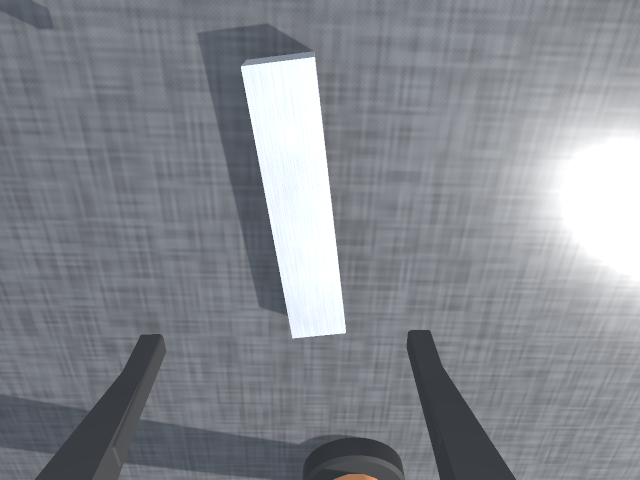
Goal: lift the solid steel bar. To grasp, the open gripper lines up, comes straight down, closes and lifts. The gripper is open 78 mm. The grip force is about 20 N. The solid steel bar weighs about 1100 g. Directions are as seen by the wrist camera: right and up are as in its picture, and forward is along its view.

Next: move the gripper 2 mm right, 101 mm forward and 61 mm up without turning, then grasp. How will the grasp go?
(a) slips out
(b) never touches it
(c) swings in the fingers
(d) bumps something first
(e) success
b
